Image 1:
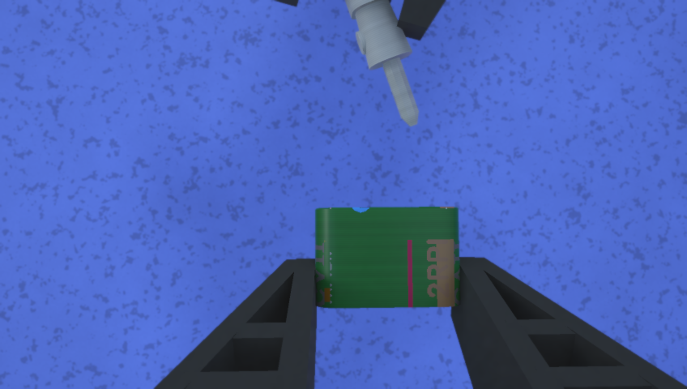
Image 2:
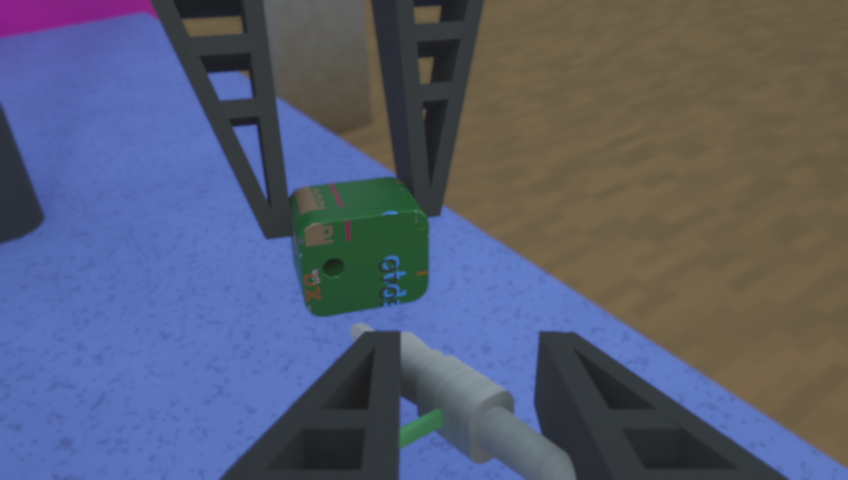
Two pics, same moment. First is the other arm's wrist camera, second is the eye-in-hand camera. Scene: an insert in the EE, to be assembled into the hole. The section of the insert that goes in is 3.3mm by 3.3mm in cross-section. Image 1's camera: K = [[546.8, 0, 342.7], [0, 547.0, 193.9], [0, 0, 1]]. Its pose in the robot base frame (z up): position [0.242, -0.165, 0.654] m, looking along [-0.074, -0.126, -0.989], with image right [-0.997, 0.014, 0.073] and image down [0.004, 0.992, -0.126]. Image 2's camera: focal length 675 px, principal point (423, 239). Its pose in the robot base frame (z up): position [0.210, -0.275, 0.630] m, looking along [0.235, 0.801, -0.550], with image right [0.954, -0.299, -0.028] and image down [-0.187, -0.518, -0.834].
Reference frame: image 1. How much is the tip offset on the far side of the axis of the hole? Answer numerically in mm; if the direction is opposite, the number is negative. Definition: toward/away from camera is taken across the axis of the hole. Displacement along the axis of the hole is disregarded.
2
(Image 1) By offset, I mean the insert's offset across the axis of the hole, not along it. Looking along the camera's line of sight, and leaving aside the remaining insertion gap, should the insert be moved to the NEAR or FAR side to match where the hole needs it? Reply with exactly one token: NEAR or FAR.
NEAR
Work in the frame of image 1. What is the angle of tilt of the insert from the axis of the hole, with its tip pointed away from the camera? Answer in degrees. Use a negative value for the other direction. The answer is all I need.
10
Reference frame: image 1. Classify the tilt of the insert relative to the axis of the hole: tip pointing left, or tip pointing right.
right
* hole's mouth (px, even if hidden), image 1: (418, 208)
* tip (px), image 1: (413, 125)
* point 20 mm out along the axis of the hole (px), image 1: (416, 97)
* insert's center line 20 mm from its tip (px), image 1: (376, 21)
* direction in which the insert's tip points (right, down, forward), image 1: [0.35, 0.94, 0.07]
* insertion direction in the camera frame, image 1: [0.01, 1.00, -0.06]
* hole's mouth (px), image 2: (333, 268)
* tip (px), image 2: (353, 328)
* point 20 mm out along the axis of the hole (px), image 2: (357, 332)
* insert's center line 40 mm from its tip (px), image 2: (528, 453)
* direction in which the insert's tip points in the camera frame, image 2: [-0.60, -0.28, 0.75]
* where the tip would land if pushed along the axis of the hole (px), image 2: (335, 279)
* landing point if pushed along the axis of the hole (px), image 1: (415, 209)
